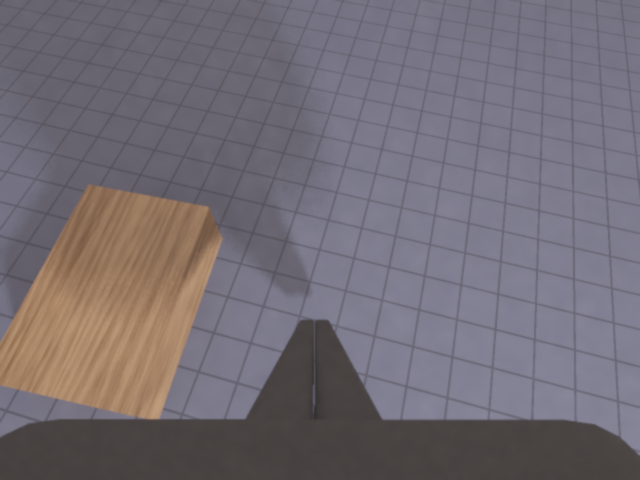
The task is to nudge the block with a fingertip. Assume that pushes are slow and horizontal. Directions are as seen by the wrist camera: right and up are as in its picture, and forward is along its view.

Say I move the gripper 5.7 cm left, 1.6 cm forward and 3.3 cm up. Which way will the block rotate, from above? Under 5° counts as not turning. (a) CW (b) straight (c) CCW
c

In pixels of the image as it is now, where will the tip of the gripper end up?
(183, 241)

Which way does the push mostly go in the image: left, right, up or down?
left

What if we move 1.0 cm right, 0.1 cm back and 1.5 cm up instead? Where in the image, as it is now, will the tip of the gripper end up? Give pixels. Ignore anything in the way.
(339, 288)

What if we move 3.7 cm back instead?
(312, 350)

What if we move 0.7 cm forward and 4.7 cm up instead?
(314, 206)
